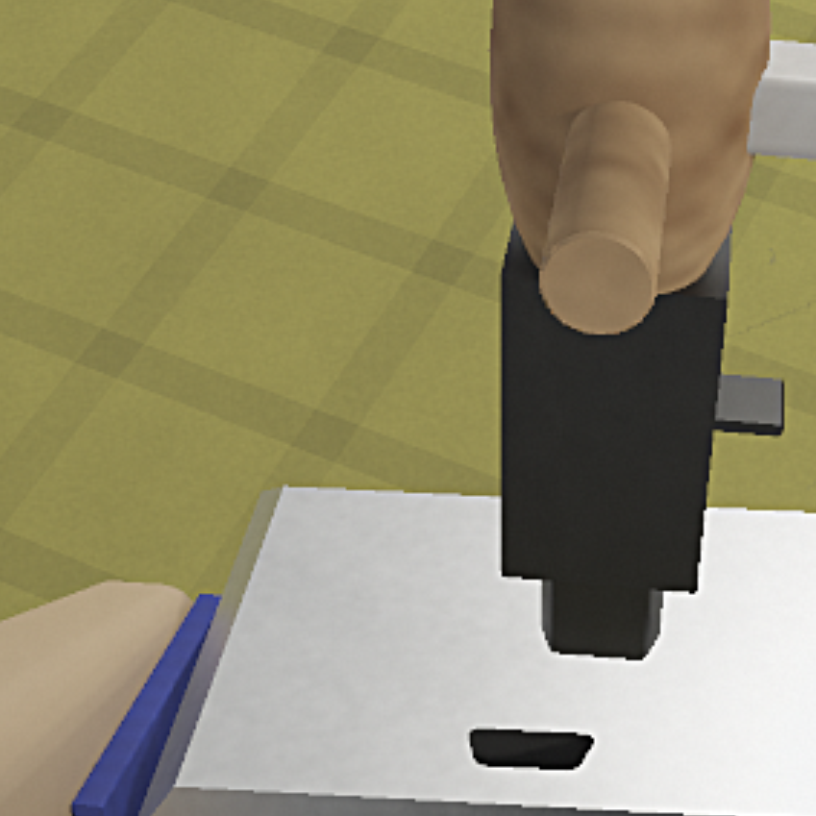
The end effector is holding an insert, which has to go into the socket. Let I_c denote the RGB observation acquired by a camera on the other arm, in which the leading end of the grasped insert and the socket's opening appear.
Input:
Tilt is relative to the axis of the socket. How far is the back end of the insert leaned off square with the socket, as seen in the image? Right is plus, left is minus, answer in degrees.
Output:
2.7°
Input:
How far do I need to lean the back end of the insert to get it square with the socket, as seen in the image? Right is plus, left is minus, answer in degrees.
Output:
-2.7°
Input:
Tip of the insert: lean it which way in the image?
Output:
Right
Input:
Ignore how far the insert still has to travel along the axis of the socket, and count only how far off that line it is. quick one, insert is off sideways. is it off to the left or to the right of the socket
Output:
to the right
